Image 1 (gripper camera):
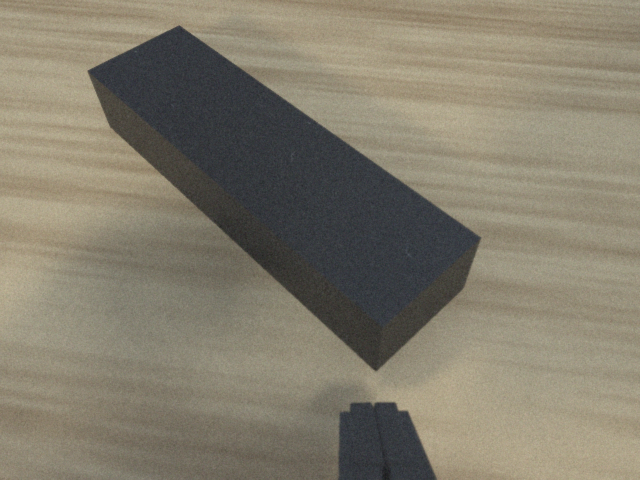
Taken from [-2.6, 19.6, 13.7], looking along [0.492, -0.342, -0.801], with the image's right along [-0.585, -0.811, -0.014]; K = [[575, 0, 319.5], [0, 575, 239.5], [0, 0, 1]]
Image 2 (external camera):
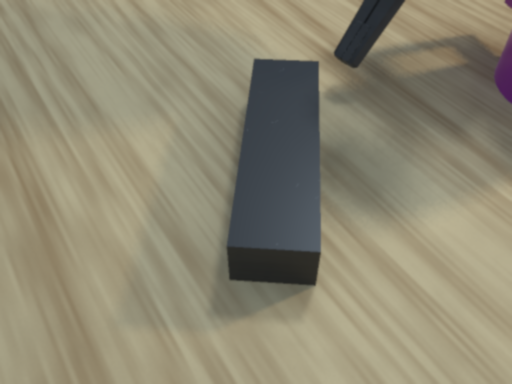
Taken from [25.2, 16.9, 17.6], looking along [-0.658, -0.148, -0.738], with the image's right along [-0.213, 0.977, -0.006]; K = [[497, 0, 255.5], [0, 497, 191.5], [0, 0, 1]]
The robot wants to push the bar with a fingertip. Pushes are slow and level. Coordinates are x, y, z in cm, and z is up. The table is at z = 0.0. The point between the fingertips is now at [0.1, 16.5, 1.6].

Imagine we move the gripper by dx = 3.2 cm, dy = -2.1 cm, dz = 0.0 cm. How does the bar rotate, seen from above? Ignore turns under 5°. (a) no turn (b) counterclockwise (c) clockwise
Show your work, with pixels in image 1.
The push goes from [373, 425] to [358, 275].
In image 1, it goes mostly up.
The center of mass is at [262, 172]. Projected to the push's height, it's at [261, 162].
The push's line passes right of the center of mass.
Pushing up, right of the center of mass, turns it counterclockwise.
Answer: b

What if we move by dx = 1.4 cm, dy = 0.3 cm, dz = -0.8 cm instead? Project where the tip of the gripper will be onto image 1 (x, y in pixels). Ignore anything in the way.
[324, 397]

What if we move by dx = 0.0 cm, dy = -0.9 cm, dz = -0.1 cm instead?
[405, 402]

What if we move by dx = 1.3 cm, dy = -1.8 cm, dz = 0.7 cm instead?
[399, 321]
